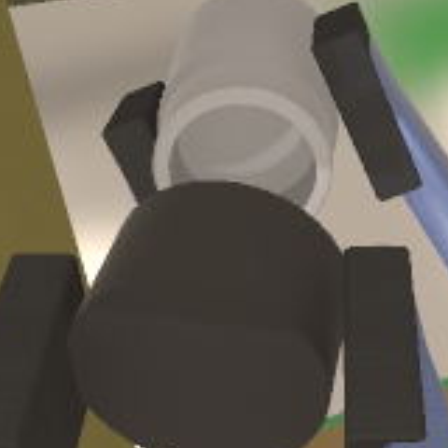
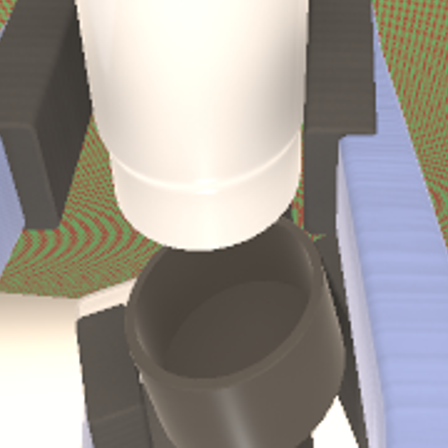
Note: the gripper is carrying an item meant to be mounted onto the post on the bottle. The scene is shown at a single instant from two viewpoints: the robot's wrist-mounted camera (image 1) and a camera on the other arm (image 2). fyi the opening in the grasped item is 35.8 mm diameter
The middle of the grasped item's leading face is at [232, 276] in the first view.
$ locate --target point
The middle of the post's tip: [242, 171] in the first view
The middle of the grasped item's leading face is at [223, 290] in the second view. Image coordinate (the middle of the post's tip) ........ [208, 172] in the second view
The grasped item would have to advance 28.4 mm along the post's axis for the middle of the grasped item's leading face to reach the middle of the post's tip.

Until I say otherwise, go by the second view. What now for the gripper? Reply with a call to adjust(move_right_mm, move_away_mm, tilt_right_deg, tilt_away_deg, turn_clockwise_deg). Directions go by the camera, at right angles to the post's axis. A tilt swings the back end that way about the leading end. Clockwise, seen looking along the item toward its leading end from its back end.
adjust(-1.2, 4.5, -11, 5, 0)
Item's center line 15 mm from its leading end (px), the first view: [210, 340]
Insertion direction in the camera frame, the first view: [-0.02, -0.47, 0.88]
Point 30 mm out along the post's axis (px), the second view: [216, 276]
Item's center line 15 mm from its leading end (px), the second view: [241, 340]
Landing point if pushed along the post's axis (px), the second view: [216, 191]
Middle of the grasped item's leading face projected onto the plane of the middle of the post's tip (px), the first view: [242, 192]
